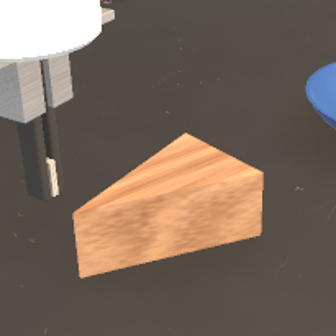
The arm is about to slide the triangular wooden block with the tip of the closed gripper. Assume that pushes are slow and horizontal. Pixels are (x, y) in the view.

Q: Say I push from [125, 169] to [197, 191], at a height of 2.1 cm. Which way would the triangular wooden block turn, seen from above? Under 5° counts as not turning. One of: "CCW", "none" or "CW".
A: CW
